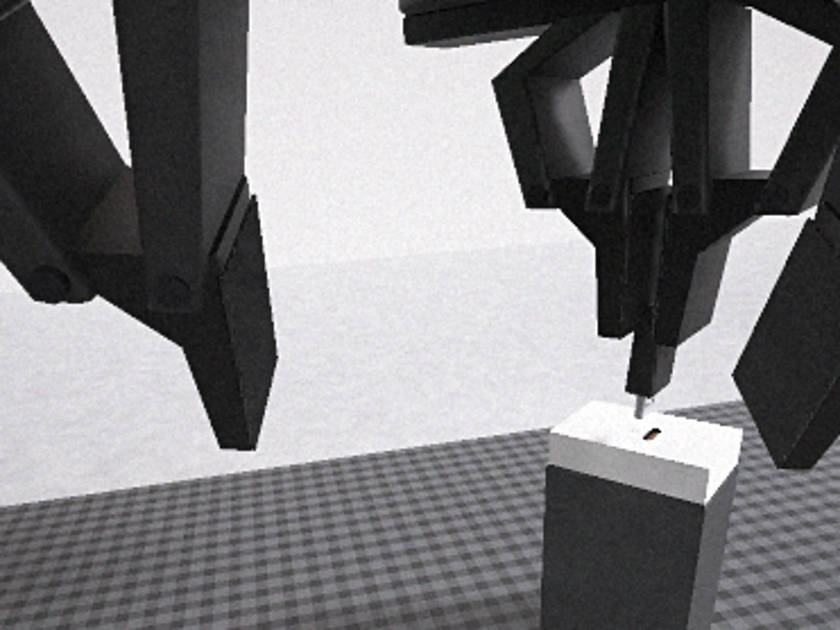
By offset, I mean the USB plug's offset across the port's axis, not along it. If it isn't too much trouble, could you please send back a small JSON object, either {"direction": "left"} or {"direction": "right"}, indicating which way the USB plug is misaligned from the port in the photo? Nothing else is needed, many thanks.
{"direction": "left"}
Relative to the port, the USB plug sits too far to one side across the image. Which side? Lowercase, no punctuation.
left
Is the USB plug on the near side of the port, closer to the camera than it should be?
Yes
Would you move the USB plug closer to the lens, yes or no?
No
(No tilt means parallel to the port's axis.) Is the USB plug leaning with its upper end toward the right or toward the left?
Its upper end is leaning toward the right.
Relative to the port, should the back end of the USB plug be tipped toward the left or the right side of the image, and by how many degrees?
Toward the left side, 4 degrees
